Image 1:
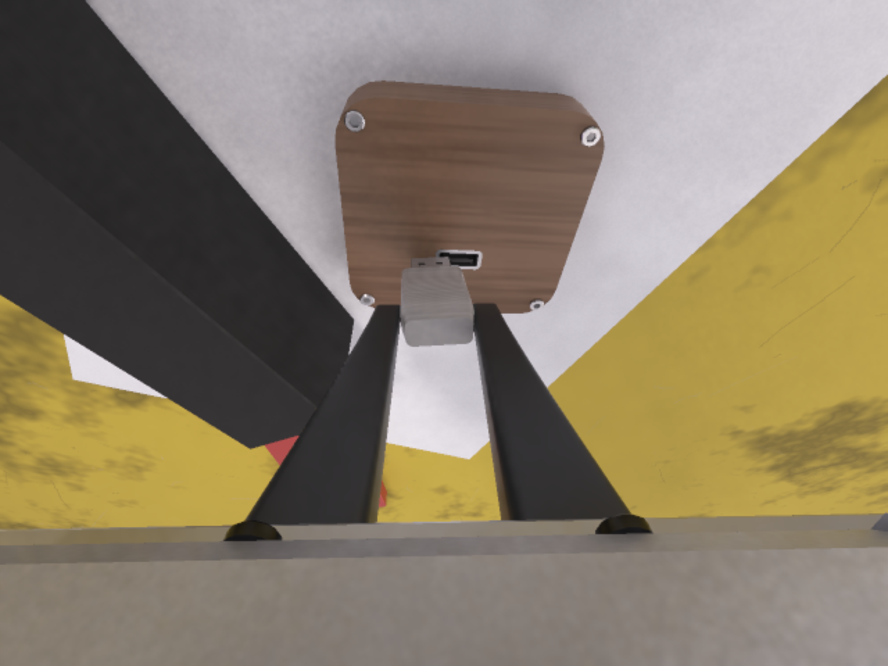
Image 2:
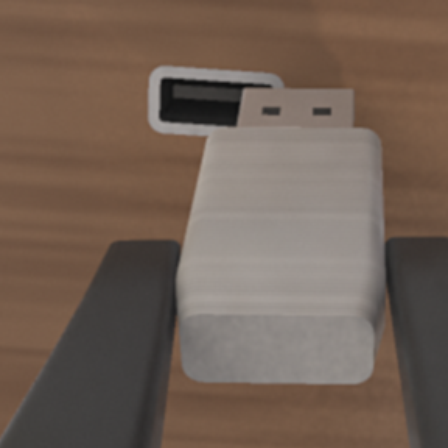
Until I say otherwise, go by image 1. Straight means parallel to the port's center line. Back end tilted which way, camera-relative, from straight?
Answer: Toward the camera.
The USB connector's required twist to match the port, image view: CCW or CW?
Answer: CW
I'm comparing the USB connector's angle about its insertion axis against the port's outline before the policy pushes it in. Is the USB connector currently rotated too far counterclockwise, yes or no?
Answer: Yes.
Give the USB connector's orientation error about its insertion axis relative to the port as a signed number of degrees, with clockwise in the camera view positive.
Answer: -4°
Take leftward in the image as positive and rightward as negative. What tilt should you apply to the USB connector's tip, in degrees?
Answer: -3°
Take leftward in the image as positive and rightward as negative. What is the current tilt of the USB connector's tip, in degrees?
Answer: 3°
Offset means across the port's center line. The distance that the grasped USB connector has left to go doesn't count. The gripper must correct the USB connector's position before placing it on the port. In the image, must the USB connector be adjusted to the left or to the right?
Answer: To the right
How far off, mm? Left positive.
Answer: 9.2 mm
